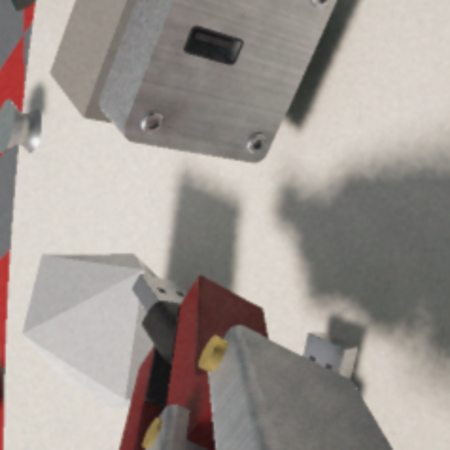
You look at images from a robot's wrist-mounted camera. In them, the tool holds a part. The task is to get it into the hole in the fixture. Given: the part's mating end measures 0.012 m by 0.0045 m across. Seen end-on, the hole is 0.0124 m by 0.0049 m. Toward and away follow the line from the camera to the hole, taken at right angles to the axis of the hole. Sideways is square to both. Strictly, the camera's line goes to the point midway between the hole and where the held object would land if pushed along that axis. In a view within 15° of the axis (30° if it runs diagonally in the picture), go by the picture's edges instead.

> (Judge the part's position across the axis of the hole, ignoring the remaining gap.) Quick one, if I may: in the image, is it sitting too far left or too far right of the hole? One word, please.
left

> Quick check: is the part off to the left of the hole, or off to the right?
It's off to the left.

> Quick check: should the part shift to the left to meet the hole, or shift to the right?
It should shift to the right.

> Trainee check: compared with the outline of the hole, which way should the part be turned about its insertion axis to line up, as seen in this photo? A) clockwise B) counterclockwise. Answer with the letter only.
B

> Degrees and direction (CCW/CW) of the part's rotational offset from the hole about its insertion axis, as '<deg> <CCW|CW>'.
9 CW

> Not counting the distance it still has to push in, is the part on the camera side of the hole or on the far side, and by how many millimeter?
On the far side, 32 mm.

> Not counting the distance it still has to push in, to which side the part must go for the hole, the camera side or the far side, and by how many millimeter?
To the camera side, 32 mm.
